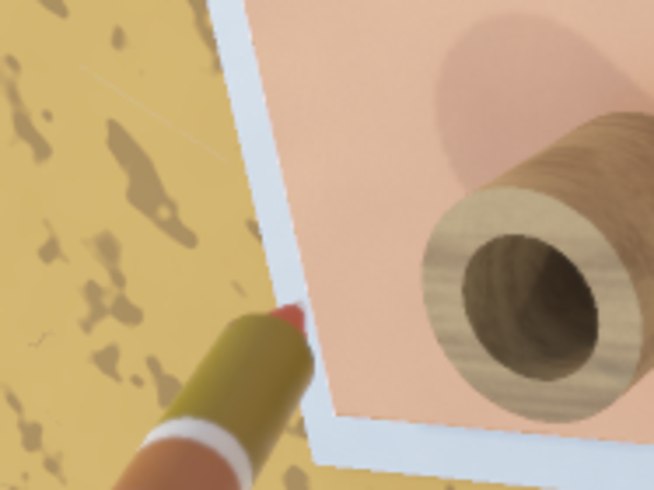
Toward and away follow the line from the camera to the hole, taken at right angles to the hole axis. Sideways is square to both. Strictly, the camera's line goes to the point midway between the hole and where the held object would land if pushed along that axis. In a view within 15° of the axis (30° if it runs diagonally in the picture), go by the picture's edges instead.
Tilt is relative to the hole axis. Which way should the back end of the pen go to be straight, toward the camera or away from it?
Away from the camera, by 19°.
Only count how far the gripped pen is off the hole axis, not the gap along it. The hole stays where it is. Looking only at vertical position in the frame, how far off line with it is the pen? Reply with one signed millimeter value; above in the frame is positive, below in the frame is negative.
+12.8 mm
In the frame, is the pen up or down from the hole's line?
It's up from the line in the frame.
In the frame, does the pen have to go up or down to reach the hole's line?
It has to go down in the frame.
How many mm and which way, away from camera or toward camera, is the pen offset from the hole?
7.4 mm away from the camera.
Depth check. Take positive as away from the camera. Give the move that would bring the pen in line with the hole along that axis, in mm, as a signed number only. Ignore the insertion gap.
-7.4
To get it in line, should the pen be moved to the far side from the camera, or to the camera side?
To the camera side, 7.4 mm.
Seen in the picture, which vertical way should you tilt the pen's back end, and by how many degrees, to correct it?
Up, 11°
